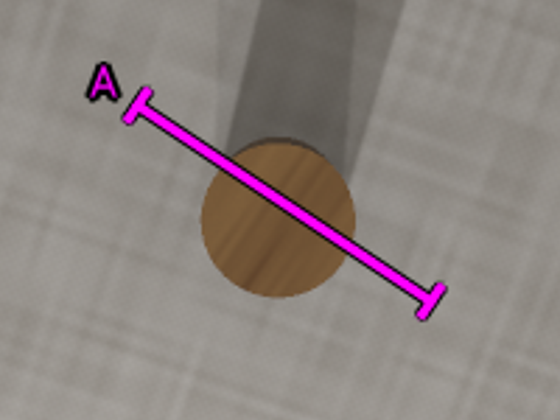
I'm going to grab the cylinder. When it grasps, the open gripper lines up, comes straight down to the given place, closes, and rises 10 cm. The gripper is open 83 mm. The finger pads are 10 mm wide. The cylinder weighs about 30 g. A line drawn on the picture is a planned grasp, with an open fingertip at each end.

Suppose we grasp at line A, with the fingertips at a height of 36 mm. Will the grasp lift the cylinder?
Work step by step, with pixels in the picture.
Open fingertips: [137, 105] and [431, 301]
Way in: clear.
The fingers overlap it by 20 mm from their tips.
Width at the pads: 33 mm
Once gripped, the pads press on it head-on.
Weight: about 30 g
Center of mass: [278, 209], 3 mm horizontally from the middle of where it's gripped
The pads can hold that.
Answer: Yes.
